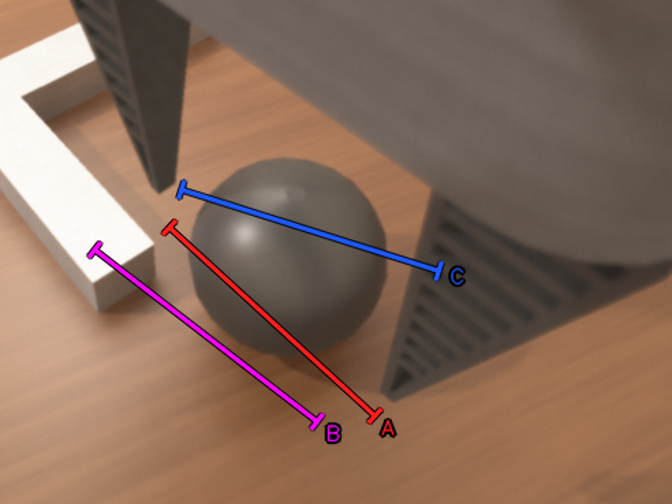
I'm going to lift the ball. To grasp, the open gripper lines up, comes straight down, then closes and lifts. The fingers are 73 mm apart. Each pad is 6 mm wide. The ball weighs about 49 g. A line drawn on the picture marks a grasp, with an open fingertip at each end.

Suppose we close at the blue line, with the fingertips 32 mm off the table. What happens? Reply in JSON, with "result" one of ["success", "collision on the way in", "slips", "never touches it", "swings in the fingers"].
{"result": "success"}
